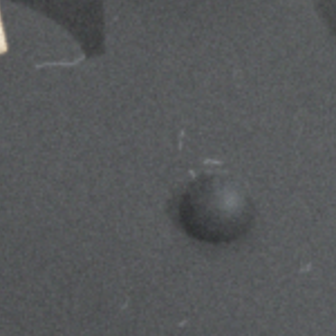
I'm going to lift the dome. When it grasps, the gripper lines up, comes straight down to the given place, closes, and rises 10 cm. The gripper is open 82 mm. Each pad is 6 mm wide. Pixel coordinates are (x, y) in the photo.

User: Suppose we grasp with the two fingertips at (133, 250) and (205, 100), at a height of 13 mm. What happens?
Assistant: The fingers miss it, and close on air.
